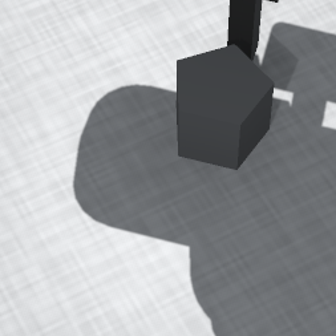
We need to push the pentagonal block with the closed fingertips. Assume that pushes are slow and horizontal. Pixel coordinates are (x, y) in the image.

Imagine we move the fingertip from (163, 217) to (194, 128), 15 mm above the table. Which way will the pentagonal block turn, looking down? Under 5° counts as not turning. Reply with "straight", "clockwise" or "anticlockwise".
clockwise
